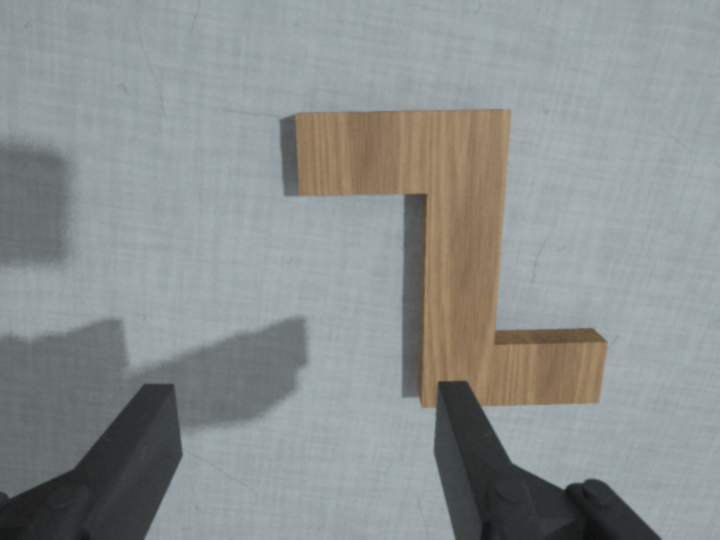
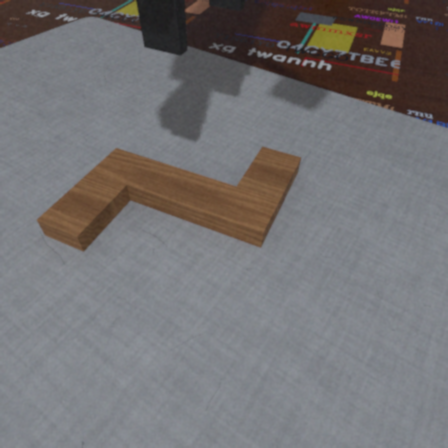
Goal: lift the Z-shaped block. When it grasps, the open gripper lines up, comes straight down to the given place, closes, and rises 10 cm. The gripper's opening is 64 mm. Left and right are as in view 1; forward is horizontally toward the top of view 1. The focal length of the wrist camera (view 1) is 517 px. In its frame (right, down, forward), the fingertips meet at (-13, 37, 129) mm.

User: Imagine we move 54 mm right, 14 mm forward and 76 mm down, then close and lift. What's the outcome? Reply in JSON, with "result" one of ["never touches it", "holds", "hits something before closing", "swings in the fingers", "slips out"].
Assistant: {"result": "holds"}
